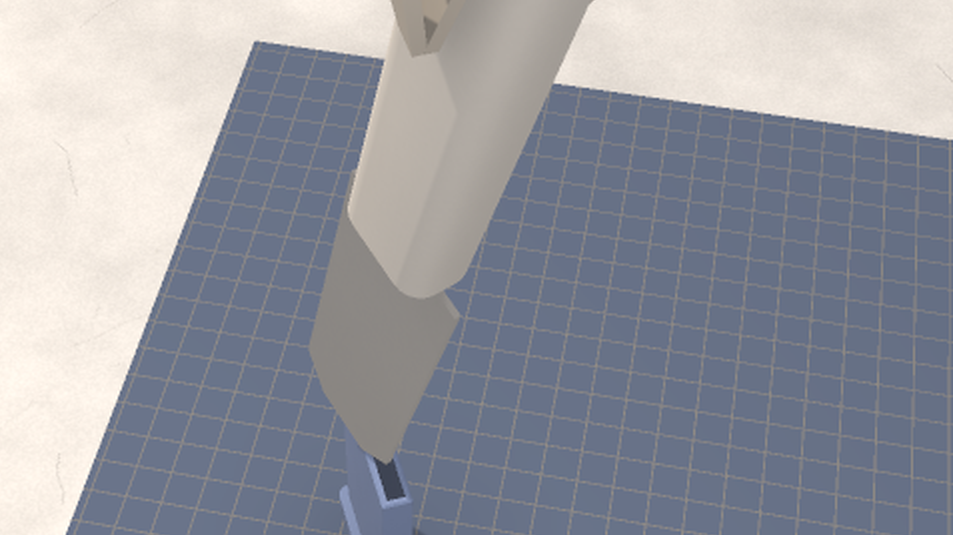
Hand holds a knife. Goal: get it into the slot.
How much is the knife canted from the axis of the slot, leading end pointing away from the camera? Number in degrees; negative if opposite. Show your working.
Leading end at (343, 420)
50 mm back along its center line: (383, 305)
If it were straight, that would be at (332, 237)
The difference has a component of 60.9 px towards the camera
At about 4.96 px/mm, that's 60.9 / 4.96 = 12.3 mm
Its upper end leans asin(12.3 / 50) = 14° that way, so its leading end points away from the camera
Answer: 14

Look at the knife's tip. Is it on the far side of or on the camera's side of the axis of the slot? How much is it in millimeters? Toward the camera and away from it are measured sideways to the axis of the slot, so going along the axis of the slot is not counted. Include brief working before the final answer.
Leading end at (343, 420), slot at (376, 436)
Gap along the axis ≈ 2.8 mm
Pushed straight in, it lands at (344, 428)
Its miss has a component of 9.8 px away from the camera
Scale that way ≈ 4.37 px/mm
Offset = 9.8 / 4.37 = 2.2 mm
Answer: 2.2 mm to the far side

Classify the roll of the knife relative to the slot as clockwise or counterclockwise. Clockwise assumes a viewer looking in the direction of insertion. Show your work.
Across its leading end, its midline runs from (324, 391) to (362, 448)
Matched to the slot, that would run from (335, 387) to (352, 452)
So it's rolled about 20° counterclockwise
Answer: Counterclockwise

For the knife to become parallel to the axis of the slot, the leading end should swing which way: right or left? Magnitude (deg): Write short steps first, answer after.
Leading end at (343, 420)
50 mm back along its center line: (383, 305)
If it were straight, that would be at (332, 237)
The difference has a component of 47.9 px right
At about 6.46 px/mm, that's 47.9 / 6.46 = 7.4 mm
Its upper end leans asin(7.4 / 50) = 9° that way, so its leading end points left
Answer: 9° right

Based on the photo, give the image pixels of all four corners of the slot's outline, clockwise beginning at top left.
(348, 379), (366, 376), (405, 496), (387, 501)

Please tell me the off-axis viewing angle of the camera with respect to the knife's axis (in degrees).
22

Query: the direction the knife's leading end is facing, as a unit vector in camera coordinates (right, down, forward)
[-0.16, 0.28, 0.95]
